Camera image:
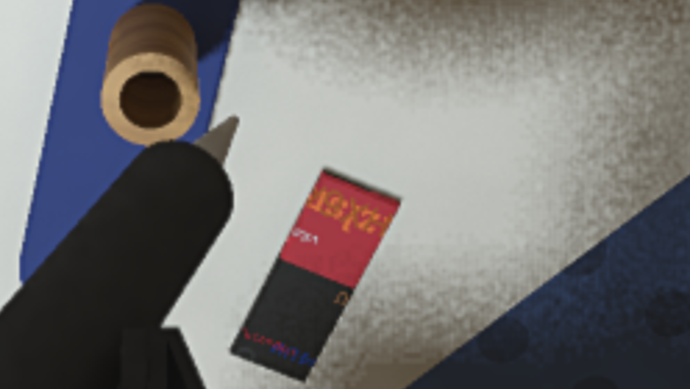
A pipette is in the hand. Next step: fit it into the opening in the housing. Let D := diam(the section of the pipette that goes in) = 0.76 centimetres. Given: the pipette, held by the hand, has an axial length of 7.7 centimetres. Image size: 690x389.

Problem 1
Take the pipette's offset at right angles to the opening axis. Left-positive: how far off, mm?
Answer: -12 mm

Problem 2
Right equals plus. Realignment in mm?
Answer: -12 mm

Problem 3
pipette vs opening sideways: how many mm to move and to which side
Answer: 12 mm, left

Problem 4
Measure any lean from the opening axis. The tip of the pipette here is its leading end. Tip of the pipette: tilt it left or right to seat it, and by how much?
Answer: Left by 20°
